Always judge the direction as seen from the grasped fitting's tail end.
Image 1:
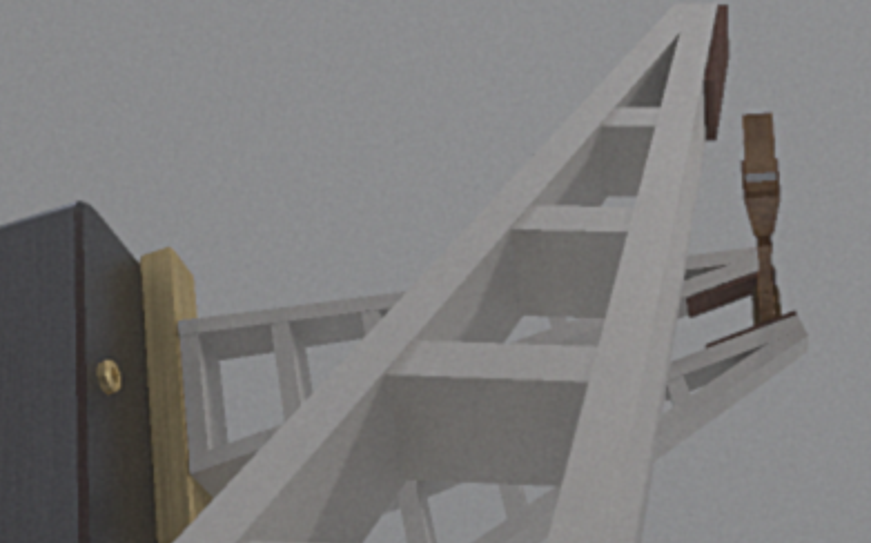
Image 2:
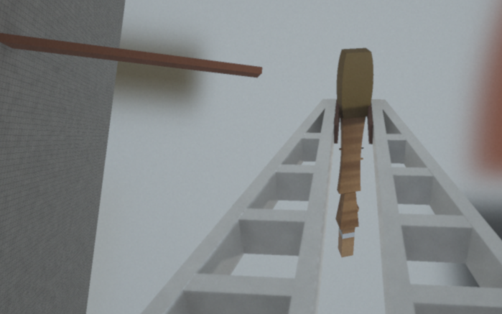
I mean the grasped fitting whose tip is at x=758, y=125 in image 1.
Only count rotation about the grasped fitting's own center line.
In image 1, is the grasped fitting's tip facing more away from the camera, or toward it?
toward
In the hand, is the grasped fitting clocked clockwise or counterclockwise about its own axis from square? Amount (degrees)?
counterclockwise, 19°
